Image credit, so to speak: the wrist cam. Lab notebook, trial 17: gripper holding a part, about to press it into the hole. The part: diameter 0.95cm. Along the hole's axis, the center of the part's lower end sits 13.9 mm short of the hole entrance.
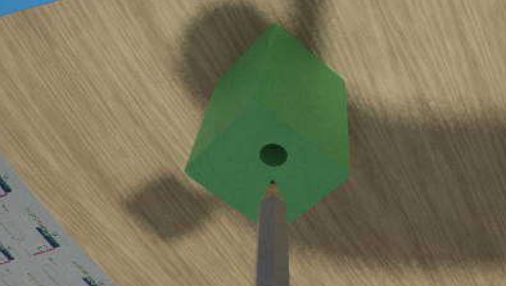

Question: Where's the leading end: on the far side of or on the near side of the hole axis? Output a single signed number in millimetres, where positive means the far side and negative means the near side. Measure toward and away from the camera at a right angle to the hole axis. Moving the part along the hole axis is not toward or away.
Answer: 0.7

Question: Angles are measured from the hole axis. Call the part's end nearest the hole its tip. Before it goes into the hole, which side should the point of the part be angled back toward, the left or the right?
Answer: It should be angled back toward the right.

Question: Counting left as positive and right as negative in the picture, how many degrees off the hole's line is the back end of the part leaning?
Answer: -3.1°

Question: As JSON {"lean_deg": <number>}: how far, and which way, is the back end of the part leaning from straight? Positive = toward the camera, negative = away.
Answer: {"lean_deg": 12.8}
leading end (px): [272, 181]
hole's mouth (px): [273, 155]
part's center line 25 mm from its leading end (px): [272, 217]
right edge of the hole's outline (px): [287, 157]
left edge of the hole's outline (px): [259, 153]
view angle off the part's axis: 26.8 degrees
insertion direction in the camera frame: [0.04, -0.41, 0.91]
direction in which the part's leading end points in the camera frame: [-0.05, -0.20, 0.98]
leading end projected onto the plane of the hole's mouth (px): [275, 157]
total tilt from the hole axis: 13.2 degrees
